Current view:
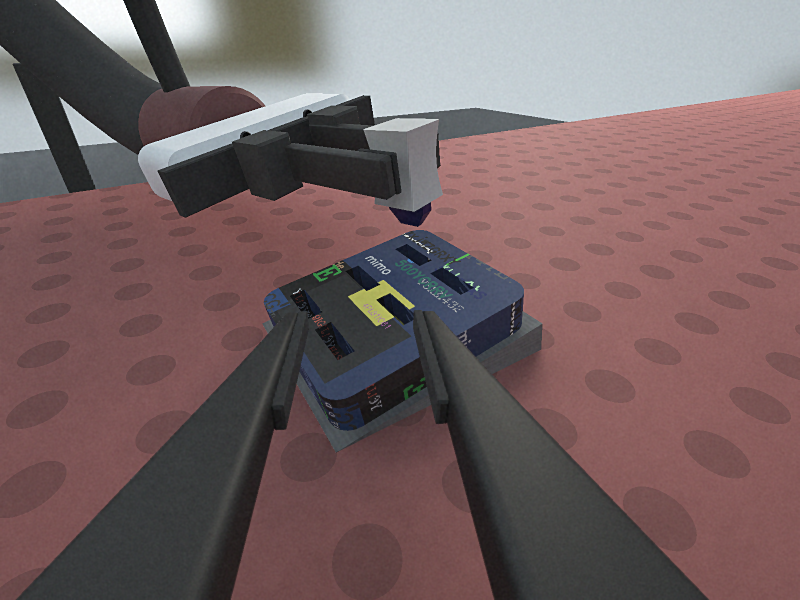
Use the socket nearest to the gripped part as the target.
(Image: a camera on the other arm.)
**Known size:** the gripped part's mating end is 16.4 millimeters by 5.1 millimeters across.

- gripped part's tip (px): [411, 223]
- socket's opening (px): [412, 254]
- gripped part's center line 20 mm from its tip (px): [405, 171]
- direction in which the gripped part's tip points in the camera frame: [0.12, 0.83, 0.54]
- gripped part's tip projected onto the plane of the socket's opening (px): [413, 245]
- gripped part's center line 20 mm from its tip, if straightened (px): [405, 173]
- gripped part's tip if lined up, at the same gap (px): [410, 232]
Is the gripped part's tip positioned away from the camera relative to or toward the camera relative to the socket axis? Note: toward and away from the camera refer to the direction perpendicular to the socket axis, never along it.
away
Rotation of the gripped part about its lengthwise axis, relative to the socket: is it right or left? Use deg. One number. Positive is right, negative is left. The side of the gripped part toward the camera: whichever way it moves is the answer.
18
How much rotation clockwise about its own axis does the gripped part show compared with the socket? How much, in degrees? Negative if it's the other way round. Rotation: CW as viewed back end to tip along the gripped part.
-18
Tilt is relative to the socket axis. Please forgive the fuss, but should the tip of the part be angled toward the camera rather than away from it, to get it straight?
No
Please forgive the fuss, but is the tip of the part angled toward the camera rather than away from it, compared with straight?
Yes
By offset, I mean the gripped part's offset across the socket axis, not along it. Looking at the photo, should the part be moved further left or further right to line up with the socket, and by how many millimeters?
Further left, 1 mm
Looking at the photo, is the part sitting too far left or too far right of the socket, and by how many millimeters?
Too far right, 1 mm
